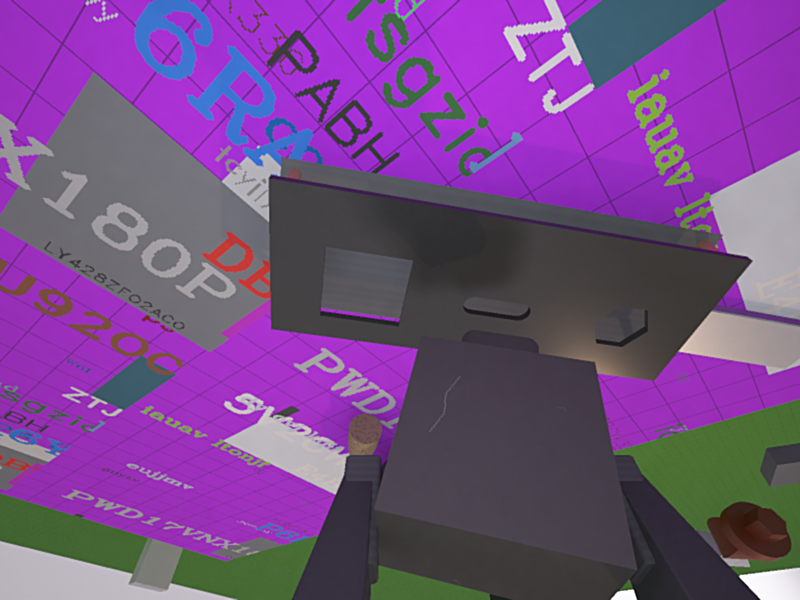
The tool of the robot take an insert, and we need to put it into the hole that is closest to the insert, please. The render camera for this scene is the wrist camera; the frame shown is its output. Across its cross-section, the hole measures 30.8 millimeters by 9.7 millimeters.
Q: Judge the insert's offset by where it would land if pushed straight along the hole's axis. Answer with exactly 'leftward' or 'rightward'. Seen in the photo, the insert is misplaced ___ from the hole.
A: leftward

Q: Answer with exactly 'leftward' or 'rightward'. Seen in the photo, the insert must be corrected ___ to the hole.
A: rightward

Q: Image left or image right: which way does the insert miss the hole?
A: Image left

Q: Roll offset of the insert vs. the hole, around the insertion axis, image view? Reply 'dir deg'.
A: ccw 10

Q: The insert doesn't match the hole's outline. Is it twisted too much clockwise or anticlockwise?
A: anticlockwise

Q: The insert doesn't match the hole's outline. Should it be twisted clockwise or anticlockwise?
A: clockwise

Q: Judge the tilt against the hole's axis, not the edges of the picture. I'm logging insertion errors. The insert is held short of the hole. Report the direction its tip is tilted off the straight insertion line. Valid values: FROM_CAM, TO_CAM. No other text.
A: FROM_CAM

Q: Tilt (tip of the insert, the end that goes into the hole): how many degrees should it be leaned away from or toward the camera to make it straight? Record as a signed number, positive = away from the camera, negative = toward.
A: -4°

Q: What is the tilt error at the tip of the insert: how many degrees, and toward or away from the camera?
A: 4° away from the camera

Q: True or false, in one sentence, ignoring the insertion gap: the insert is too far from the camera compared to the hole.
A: False, it is not too far from the camera.

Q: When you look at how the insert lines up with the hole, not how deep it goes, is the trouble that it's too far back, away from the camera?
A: No

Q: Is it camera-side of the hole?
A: Yes.

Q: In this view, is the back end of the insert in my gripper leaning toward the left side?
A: Yes
